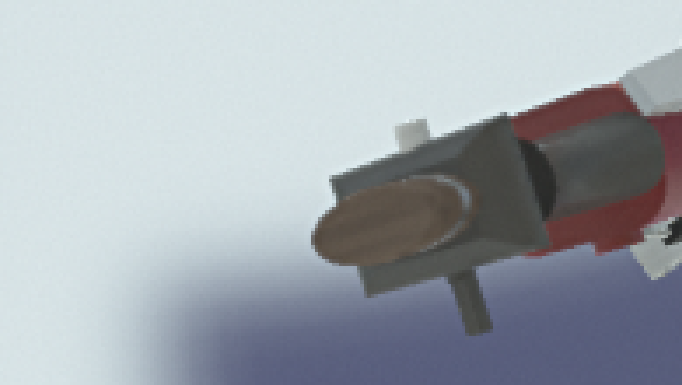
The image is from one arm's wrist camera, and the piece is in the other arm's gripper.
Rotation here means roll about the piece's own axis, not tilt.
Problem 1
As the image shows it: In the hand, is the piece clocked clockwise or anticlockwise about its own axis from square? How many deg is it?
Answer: 20 degrees clockwise

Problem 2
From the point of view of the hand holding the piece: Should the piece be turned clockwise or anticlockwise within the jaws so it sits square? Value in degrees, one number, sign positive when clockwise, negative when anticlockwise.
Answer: 20

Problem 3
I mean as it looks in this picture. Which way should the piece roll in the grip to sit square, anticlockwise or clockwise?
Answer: anticlockwise

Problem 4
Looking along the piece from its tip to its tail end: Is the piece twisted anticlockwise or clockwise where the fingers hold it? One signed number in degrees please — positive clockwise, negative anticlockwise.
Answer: 20
